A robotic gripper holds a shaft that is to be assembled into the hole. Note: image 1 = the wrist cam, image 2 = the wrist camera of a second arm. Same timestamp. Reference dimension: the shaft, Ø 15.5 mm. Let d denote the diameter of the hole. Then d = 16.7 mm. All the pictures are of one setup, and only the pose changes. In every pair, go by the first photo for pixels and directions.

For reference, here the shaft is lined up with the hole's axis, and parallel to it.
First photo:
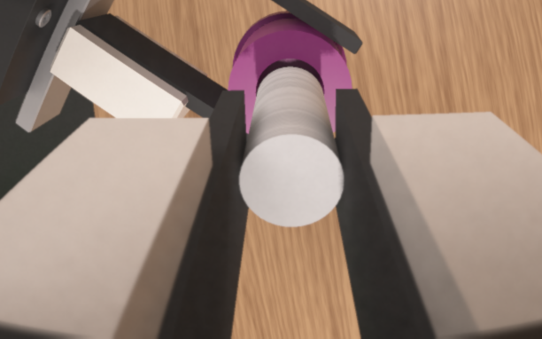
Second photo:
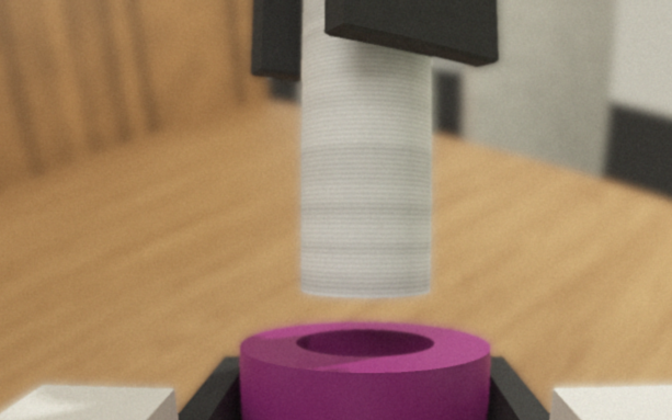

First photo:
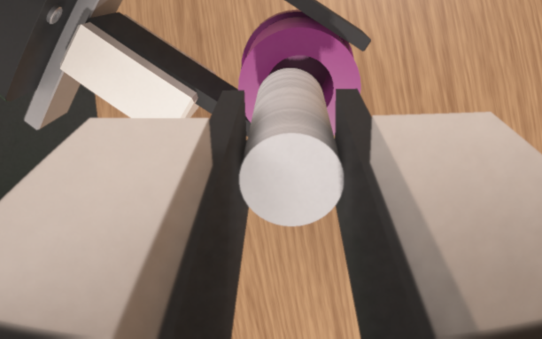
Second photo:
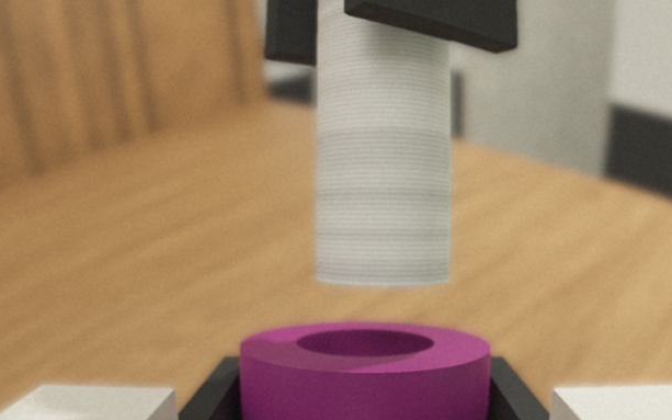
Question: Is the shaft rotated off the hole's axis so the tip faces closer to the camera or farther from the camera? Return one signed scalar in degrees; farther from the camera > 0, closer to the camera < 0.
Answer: 0
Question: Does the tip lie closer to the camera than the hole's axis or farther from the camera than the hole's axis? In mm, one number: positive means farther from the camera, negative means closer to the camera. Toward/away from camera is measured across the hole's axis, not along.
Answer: 0.7
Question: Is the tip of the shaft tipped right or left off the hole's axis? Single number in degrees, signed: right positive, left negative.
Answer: 0

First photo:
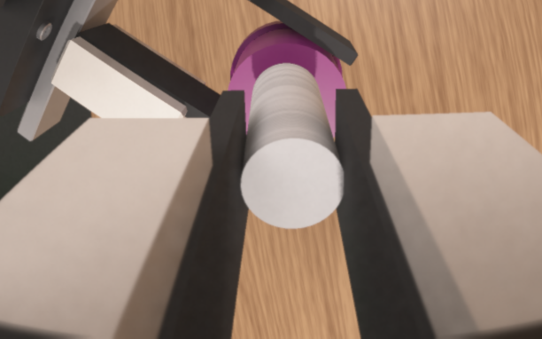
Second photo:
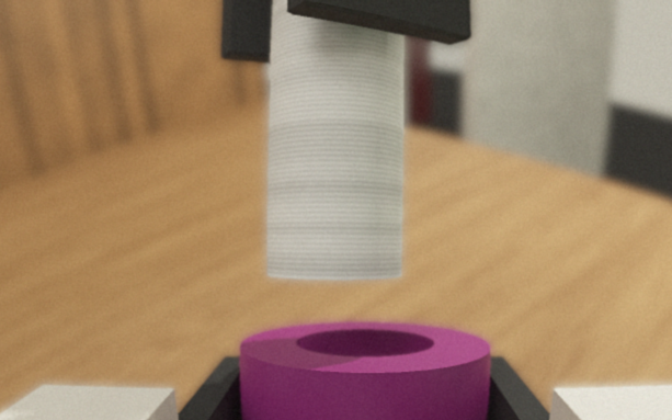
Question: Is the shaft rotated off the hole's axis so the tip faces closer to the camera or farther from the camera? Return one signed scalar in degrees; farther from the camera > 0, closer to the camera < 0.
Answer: -1
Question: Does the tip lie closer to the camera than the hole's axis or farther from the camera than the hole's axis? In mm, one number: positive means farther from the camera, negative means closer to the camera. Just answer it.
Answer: -4.5
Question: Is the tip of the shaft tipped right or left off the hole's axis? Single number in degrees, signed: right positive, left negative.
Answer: -1

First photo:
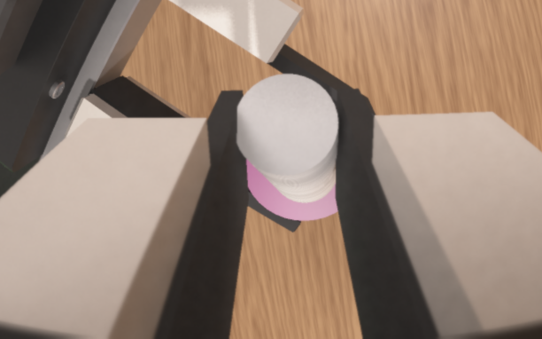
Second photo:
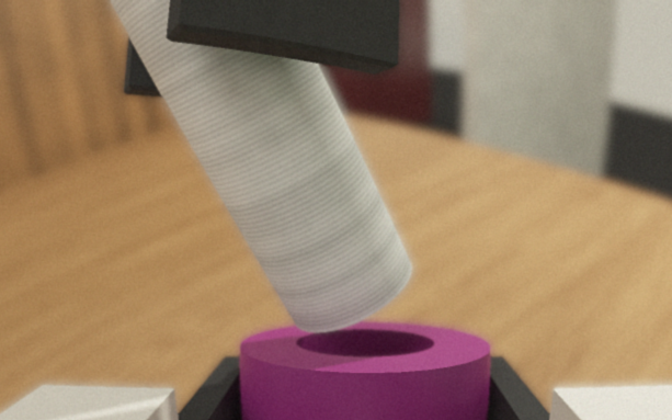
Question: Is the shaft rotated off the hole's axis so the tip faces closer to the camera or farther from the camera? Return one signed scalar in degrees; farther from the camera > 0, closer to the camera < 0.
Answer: 33
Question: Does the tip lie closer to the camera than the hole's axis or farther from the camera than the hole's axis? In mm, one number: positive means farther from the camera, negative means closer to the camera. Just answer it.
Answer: -2.1
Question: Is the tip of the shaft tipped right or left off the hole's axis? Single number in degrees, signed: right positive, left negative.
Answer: 4
